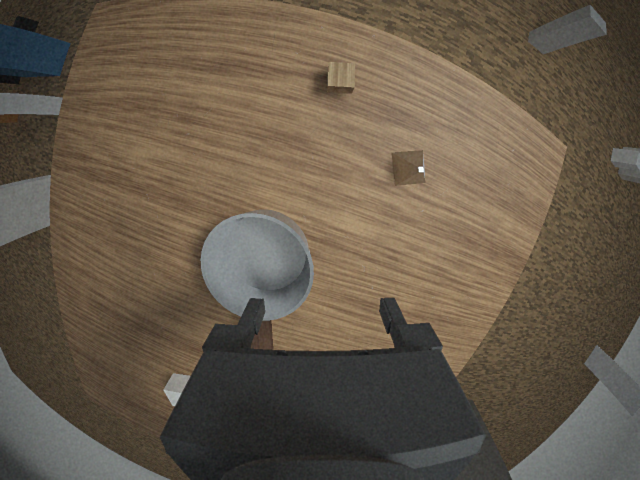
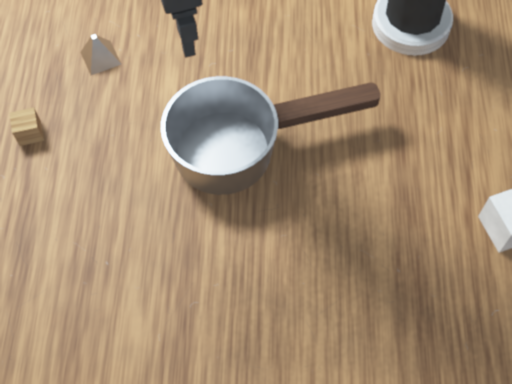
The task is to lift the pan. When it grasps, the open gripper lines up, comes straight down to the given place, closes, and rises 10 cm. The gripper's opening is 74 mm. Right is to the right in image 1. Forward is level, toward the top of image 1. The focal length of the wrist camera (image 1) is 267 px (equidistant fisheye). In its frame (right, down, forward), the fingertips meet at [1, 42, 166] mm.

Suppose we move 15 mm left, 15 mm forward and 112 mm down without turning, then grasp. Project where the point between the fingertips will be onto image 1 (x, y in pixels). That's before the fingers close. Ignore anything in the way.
[307, 234]

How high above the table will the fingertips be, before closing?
32 mm

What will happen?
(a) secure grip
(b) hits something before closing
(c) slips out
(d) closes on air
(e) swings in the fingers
e

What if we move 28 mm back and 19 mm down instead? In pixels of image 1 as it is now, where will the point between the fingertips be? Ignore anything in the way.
[322, 323]

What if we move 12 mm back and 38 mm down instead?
[321, 293]

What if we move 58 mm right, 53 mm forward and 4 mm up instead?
[423, 227]

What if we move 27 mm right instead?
[364, 305]

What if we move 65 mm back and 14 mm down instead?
[321, 363]

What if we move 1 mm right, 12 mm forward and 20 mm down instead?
[323, 275]

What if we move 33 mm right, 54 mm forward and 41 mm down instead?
[367, 209]

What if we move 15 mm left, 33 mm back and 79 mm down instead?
[306, 291]
